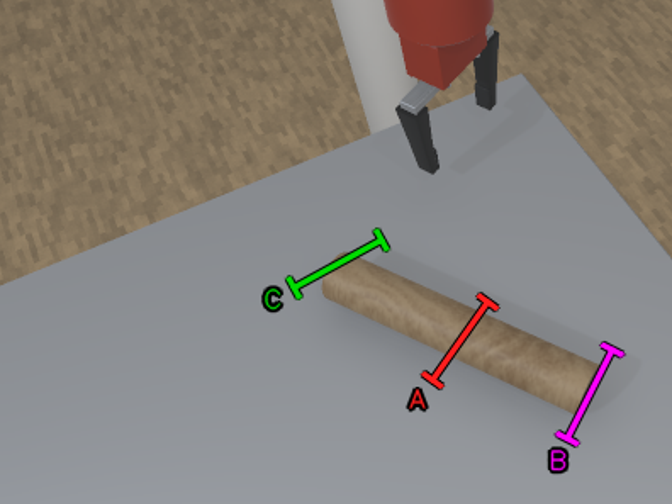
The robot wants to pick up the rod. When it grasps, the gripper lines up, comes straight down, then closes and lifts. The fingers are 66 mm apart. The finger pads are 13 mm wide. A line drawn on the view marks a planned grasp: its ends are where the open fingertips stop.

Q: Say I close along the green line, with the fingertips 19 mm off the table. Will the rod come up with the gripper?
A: No.
